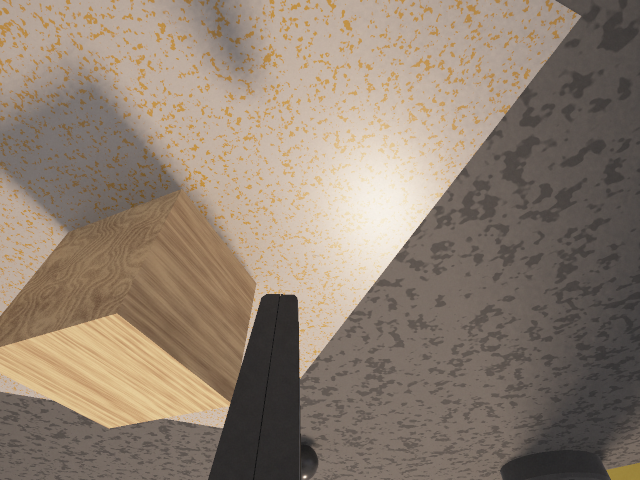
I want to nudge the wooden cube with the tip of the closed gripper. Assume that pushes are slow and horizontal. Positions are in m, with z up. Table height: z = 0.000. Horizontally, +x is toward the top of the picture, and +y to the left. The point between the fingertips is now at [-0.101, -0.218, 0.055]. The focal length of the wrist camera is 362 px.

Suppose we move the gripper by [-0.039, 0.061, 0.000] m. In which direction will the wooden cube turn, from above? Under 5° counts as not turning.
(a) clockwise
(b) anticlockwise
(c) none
c
